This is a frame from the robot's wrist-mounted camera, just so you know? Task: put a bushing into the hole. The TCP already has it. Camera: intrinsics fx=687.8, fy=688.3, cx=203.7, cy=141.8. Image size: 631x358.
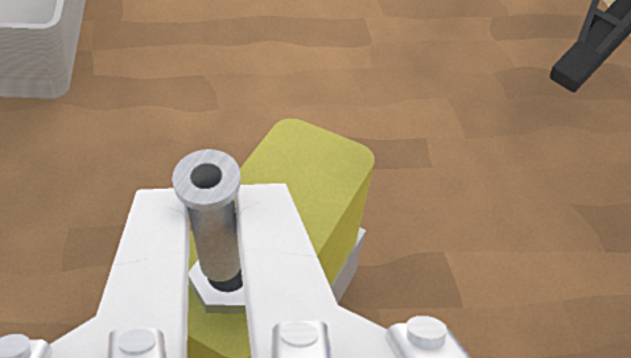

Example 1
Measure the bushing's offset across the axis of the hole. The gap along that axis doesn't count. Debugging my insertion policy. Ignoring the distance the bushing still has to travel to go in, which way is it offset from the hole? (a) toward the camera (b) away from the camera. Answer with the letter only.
a
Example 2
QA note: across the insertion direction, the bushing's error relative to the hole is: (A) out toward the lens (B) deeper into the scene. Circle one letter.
A
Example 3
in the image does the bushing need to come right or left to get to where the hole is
right
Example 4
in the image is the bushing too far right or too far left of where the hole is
too far left
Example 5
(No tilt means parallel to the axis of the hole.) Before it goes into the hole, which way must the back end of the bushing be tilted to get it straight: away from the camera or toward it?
The back end must be tilted 4.4° away from the camera.
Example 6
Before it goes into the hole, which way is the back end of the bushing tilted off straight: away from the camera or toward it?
The back end is tilted 4.4° toward the camera.
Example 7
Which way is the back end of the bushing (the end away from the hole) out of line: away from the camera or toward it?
Toward it
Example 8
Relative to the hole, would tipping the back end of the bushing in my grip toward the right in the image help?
Yes
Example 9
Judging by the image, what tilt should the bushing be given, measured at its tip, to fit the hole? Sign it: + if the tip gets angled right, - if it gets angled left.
-4.4°
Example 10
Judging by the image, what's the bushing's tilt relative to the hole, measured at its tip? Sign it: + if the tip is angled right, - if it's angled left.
4.4°
